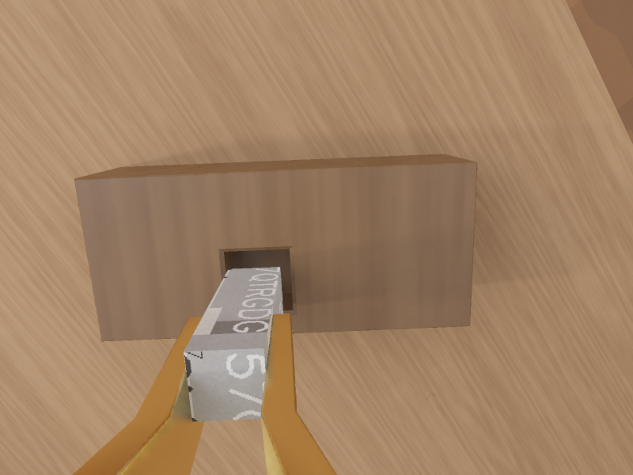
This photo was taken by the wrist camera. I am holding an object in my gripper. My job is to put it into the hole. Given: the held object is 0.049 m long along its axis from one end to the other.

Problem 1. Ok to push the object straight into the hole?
Yes. It's lined up and straight, so push it straight in.
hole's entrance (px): (258, 282)
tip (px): (256, 292)
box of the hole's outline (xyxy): [223, 250, 292, 314]
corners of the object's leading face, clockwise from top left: (228, 269), (280, 266), (283, 314), (232, 317)
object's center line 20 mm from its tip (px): (247, 320)
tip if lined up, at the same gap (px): (256, 289)
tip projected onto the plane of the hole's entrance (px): (258, 285)
